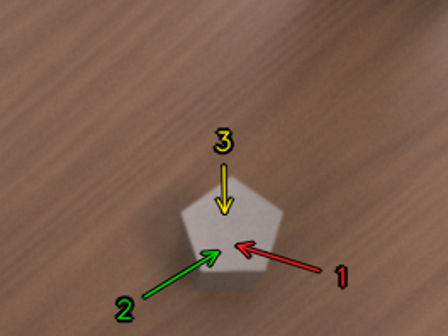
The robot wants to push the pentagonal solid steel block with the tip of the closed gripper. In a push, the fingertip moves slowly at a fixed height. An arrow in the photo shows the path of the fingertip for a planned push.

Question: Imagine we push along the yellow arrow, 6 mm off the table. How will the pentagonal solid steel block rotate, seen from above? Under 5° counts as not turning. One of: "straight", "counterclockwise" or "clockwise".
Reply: straight
